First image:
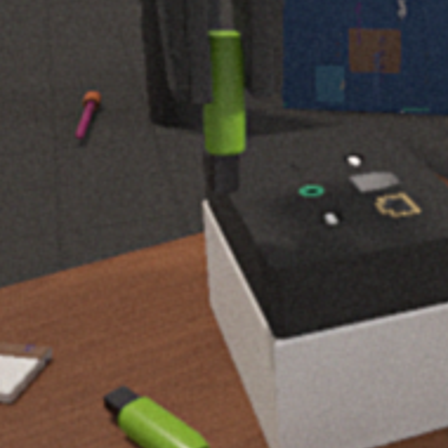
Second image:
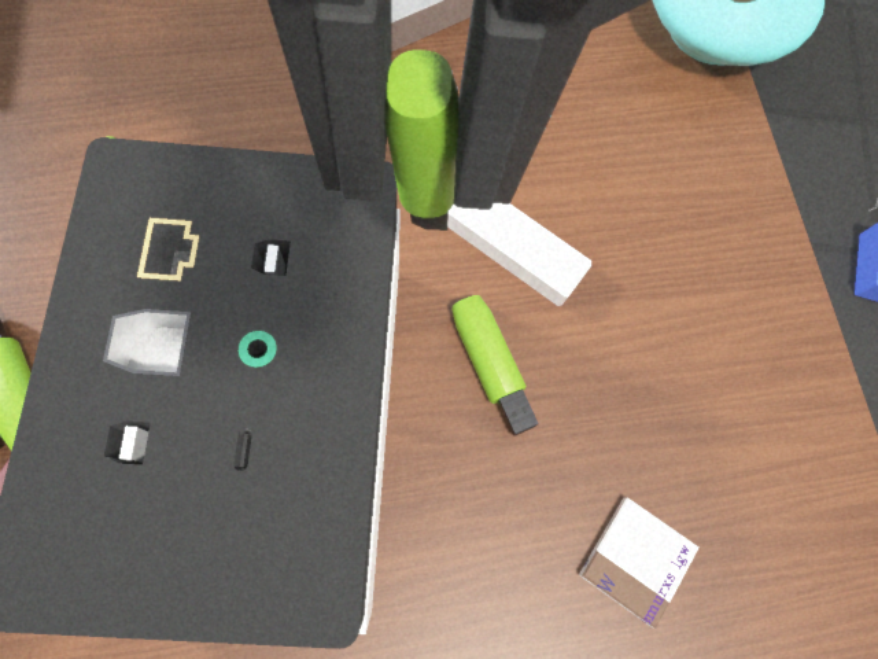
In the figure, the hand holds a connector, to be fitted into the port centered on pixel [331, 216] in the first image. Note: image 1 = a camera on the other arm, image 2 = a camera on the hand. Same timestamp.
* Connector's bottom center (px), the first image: [224, 189]
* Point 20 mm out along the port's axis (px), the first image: [330, 158]
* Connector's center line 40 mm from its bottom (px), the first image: [223, 53]
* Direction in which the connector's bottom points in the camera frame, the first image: [-0.04, 0.98, 0.21]
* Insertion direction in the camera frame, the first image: [-0.02, 0.94, 0.34]
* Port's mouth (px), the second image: [270, 257]
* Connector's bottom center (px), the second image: [430, 211]
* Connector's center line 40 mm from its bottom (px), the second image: [421, 106]
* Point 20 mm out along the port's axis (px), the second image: [252, 215]
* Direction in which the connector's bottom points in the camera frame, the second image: [0.02, 0.19, 0.98]
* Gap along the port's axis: 18 mm
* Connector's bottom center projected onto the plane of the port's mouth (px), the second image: [426, 247]
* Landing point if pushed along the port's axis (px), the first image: [227, 242]

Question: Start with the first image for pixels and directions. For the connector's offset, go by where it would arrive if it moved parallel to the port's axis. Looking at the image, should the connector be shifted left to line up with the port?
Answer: No

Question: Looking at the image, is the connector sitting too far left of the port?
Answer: Yes

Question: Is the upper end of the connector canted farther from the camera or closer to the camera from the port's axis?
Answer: Farther

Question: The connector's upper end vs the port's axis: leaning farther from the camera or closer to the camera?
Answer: Farther

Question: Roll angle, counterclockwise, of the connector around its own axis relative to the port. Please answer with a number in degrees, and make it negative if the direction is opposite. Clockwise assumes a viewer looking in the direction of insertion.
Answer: 0

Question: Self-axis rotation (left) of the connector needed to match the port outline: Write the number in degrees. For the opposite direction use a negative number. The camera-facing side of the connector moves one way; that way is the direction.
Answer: 0

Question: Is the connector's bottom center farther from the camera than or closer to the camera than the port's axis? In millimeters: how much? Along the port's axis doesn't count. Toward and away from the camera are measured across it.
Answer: Closer, 14 mm

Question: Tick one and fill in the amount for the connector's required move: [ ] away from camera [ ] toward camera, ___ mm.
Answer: Away from camera, 14 mm

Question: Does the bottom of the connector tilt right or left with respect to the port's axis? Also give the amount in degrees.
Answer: Left, 3 degrees

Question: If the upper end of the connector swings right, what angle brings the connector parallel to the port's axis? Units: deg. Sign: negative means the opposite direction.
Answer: -3
